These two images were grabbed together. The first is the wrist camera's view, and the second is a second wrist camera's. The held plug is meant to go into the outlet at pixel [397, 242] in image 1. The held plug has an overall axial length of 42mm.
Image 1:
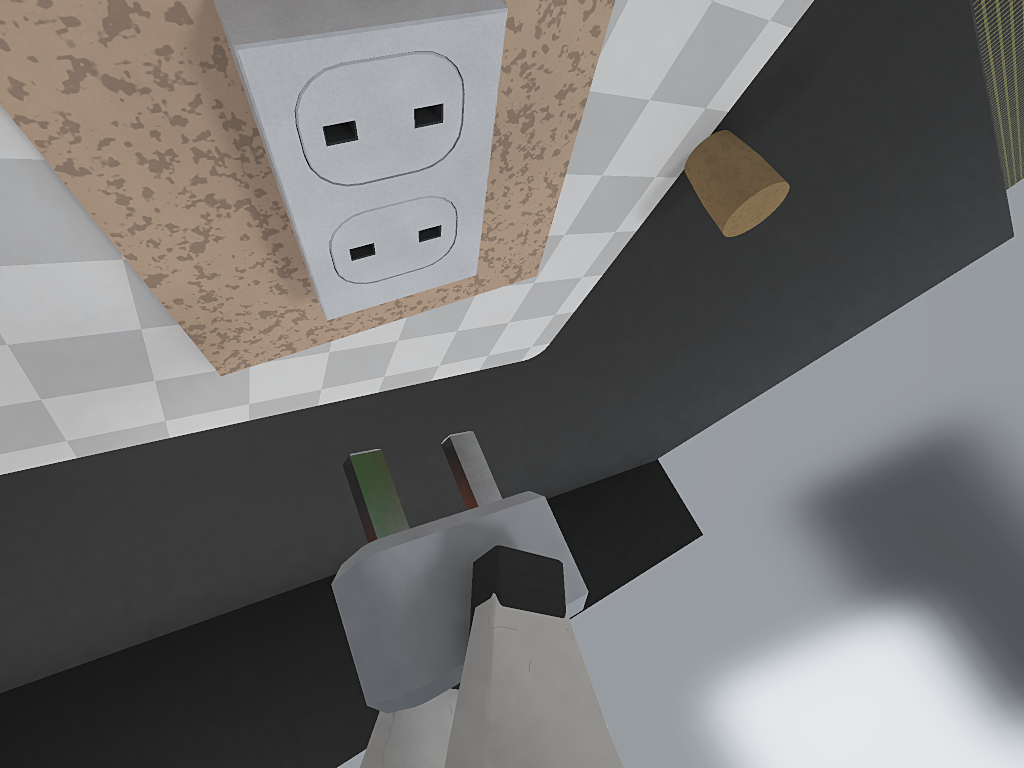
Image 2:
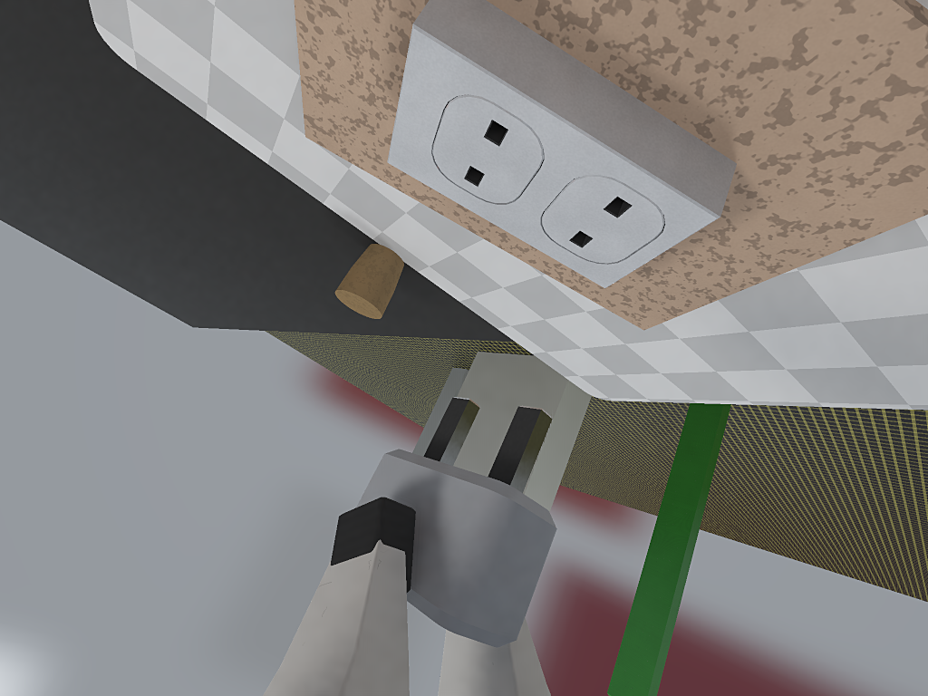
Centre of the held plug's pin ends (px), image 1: x=412, y=444
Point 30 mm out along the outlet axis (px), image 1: x=433, y=318
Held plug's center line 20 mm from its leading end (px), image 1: x=448, y=539
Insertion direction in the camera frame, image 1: [-0.43, -0.83, 0.34]
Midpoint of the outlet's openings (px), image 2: x=484, y=156
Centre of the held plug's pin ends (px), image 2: x=498, y=405
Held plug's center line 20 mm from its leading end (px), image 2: x=460, y=489
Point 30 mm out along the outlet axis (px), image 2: x=443, y=232
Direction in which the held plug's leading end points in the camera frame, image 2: [0.42, -0.84, 0.35]
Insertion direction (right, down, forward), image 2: [0.41, -0.86, 0.31]
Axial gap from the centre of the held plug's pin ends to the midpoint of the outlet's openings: 73.8 mm
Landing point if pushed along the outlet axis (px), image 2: x=602, y=162
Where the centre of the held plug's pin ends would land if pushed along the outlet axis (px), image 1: x=303, y=186
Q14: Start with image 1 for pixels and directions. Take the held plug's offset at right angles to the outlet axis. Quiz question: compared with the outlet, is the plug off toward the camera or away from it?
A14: Toward it
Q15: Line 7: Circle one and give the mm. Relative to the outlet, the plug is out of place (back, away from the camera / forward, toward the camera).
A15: Forward, toward the camera, 32.8 mm
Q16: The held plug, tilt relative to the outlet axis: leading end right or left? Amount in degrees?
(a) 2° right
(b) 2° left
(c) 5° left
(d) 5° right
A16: a
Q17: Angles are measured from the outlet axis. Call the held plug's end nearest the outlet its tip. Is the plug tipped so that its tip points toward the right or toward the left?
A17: Its tip points toward the right.
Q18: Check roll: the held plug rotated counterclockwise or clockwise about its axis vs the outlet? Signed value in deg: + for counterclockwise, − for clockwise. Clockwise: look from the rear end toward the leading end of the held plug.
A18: -27
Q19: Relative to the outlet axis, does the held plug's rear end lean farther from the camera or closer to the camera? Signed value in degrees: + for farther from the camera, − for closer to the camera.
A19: 1
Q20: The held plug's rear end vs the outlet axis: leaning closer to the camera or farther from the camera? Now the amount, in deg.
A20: 1° farther
